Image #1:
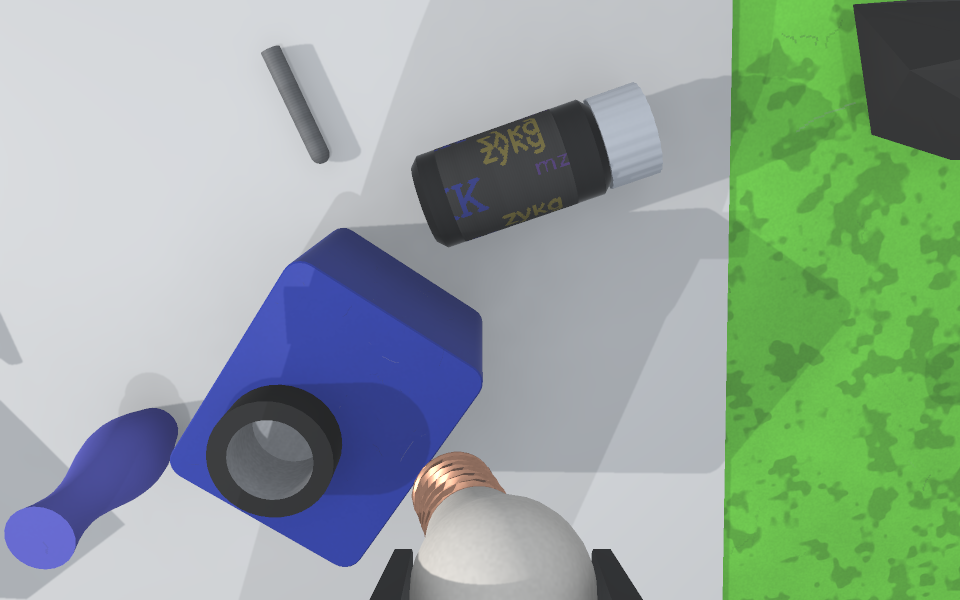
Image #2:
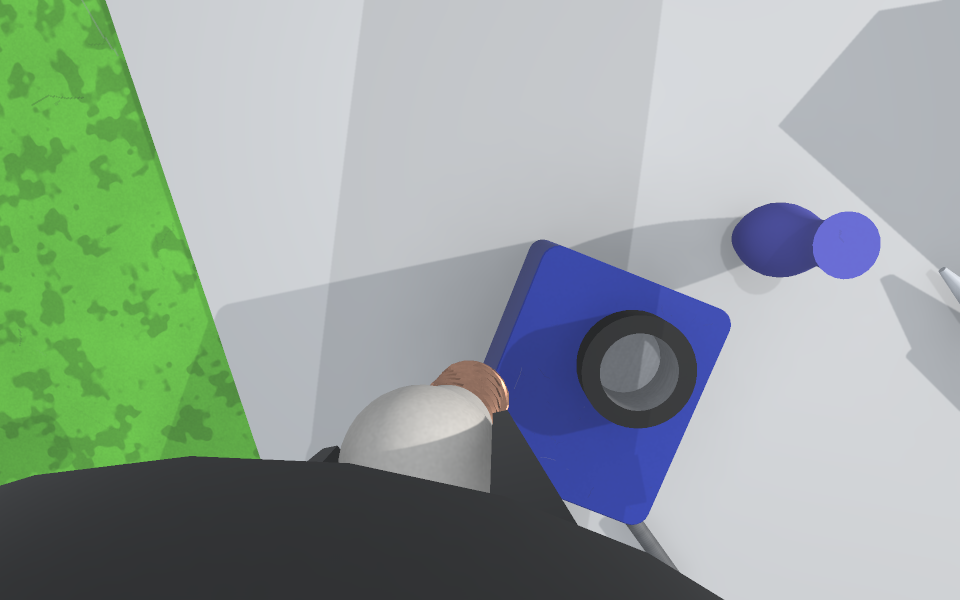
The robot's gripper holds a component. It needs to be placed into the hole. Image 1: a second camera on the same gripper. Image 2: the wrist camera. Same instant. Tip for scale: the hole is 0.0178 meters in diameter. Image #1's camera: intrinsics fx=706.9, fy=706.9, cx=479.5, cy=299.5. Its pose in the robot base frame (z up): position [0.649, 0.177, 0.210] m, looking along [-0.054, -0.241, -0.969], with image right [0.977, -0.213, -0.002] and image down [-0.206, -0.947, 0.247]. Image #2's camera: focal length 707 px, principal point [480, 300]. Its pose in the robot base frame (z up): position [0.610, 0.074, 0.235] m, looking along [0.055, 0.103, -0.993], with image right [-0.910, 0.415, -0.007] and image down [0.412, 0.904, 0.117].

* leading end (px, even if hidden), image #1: [453, 489]
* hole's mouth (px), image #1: [269, 460]
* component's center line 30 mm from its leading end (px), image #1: [493, 572]
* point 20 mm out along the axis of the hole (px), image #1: [236, 513]
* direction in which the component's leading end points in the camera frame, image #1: [-0.25, -0.18, 0.95]
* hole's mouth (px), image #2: [639, 372]
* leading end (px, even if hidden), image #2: [472, 395]
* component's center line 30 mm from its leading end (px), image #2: [430, 454]
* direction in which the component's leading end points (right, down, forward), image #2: [0.24, -0.23, 0.94]
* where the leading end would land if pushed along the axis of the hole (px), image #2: [472, 390]
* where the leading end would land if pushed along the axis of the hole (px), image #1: [453, 478]
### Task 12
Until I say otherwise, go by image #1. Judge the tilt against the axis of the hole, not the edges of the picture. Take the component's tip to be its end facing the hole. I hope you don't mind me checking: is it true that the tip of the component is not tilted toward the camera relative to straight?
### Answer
Yes
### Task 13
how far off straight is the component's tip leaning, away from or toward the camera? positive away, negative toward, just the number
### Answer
+8°
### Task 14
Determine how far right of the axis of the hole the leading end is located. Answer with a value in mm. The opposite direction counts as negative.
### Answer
+36.6
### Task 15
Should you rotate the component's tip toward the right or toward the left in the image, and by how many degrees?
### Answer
Toward the right, 13°
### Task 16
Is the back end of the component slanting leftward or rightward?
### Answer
It slants rightward.
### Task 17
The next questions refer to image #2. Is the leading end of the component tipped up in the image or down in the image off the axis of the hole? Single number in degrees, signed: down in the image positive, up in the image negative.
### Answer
-6
